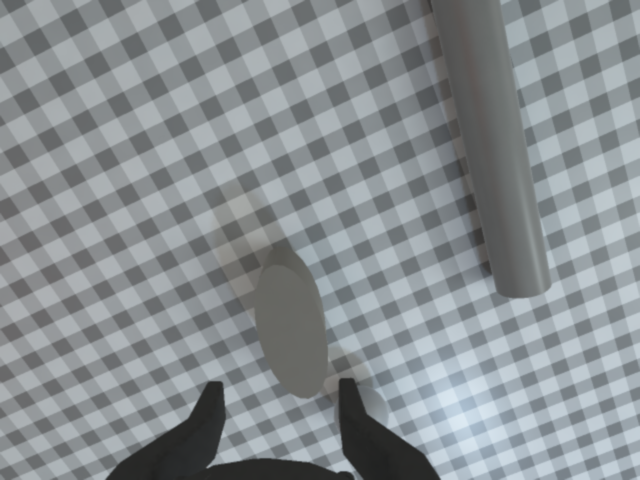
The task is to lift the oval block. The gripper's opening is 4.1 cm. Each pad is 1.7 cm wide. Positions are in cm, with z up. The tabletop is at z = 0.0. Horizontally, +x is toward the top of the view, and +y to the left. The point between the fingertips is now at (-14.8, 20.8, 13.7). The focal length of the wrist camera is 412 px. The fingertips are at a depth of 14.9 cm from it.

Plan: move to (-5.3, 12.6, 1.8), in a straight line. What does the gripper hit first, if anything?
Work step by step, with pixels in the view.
Path of the gripper's tip: (281, 400) to (429, 127)
Height above the table: 13.7 cm to 1.8 cm
After 16.2 cm, a finger hits the plastic rod at (469, 124).
Answer: The plastic rod

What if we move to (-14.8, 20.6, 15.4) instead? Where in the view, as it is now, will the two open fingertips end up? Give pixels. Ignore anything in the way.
(219, 436) and (347, 432)

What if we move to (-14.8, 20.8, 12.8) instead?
(229, 386) and (336, 383)

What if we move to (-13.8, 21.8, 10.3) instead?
(215, 331) and (310, 329)

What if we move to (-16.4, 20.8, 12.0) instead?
(234, 409) and (334, 406)
